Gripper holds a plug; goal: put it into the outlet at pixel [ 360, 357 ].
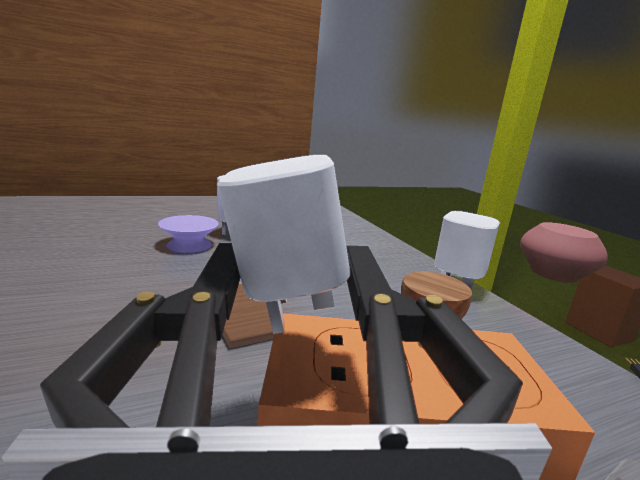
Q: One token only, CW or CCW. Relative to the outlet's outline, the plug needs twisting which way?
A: CW
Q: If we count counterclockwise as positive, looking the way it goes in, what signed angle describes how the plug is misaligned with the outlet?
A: 4°
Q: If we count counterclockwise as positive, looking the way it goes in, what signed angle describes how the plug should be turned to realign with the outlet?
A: -4°
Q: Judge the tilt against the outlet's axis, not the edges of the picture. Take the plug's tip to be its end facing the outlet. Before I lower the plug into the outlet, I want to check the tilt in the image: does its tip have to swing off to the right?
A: No
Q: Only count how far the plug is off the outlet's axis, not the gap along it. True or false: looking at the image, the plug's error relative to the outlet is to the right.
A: False
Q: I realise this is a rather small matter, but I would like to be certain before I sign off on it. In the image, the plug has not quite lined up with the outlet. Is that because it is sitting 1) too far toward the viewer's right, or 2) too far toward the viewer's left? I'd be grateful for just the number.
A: 2
